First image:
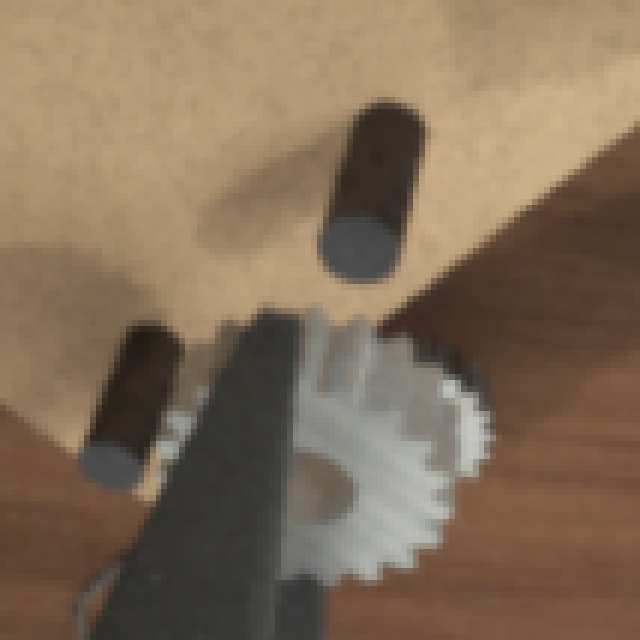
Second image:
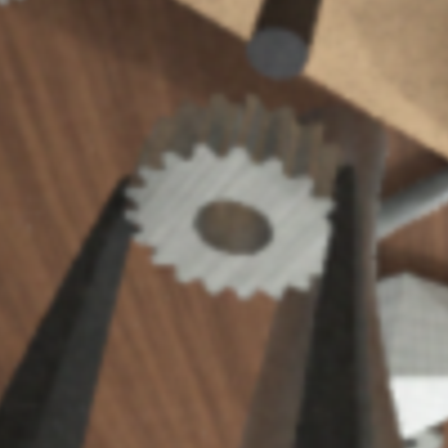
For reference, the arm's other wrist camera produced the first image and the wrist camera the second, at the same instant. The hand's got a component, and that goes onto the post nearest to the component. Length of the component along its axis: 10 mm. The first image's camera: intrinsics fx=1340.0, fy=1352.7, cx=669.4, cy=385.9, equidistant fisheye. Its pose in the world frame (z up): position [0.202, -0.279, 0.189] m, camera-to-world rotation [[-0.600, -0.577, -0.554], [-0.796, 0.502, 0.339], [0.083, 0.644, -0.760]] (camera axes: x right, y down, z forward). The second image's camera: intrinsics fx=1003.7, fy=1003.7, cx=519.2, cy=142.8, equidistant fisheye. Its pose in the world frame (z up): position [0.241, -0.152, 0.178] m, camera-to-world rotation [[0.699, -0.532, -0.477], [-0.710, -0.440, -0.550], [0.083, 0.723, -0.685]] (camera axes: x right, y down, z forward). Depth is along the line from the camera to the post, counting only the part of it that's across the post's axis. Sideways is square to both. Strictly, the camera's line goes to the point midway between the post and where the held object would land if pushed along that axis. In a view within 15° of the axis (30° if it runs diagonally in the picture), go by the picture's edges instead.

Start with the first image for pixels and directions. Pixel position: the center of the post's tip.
(358, 251)

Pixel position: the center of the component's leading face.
(317, 416)

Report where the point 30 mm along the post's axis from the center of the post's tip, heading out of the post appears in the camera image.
(314, 433)

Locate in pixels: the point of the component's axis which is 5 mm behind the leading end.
(309, 451)

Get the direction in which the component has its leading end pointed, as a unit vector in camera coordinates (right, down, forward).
[-0.02, -0.69, 0.73]

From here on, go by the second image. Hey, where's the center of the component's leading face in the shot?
(245, 175)

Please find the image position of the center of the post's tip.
(277, 54)

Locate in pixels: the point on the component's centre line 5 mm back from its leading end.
(239, 201)

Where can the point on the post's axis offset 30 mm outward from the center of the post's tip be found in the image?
(244, 189)

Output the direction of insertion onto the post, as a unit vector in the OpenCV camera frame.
[-0.02, -0.69, 0.73]

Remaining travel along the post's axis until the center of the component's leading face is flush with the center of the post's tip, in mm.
27.3 mm

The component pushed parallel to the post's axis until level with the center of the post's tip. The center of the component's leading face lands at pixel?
(276, 53)

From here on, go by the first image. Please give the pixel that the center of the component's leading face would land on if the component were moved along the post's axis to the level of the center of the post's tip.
(357, 253)

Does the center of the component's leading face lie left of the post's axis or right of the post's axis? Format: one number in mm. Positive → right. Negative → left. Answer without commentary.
0.0

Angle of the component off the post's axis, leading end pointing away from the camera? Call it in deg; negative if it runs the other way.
0
